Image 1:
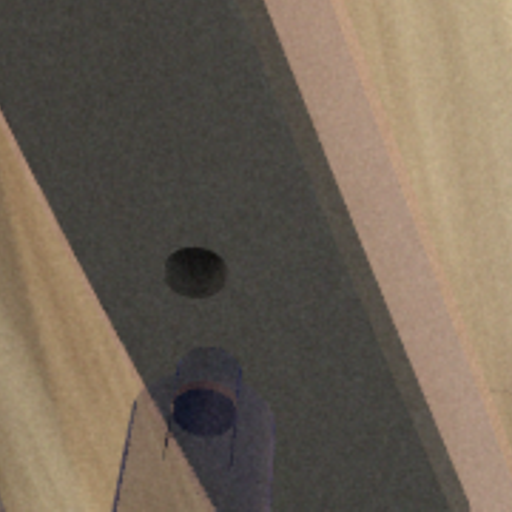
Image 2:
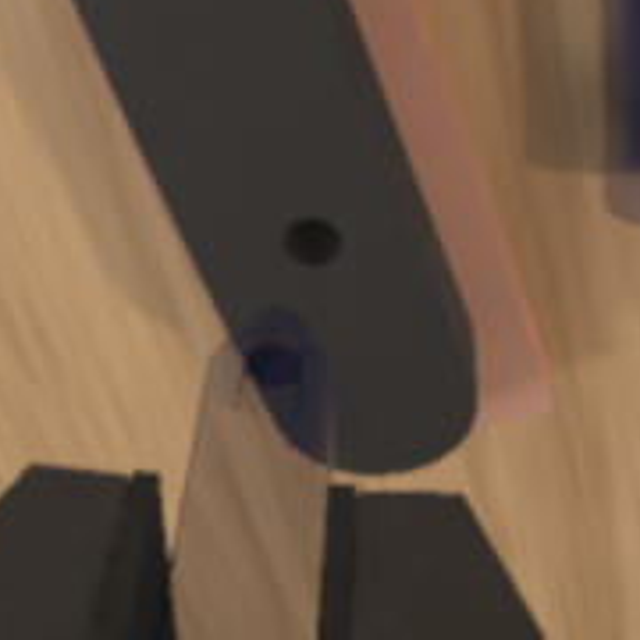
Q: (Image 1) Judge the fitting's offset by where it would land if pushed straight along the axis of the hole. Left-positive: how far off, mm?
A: -1 mm
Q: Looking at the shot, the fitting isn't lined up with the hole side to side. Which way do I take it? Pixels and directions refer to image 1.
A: Left
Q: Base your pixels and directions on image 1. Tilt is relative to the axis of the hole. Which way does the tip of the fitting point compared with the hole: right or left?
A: Right
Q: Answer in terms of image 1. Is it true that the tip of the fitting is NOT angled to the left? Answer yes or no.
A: yes
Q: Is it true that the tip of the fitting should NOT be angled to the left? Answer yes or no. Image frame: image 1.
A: no
